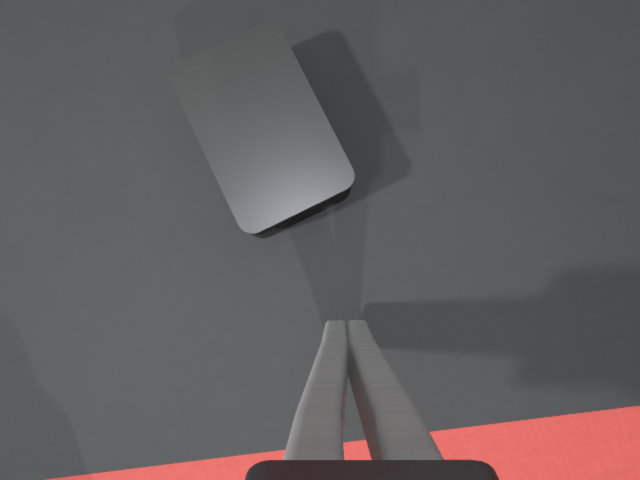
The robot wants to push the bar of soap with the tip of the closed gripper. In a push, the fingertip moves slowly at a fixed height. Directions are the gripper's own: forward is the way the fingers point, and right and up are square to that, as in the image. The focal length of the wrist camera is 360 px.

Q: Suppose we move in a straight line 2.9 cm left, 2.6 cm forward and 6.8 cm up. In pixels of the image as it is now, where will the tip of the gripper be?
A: [287, 193]

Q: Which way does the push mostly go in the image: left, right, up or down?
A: up

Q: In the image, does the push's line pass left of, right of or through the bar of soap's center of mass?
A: Through it

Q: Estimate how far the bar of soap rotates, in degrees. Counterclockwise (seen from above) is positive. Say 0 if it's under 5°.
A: 0
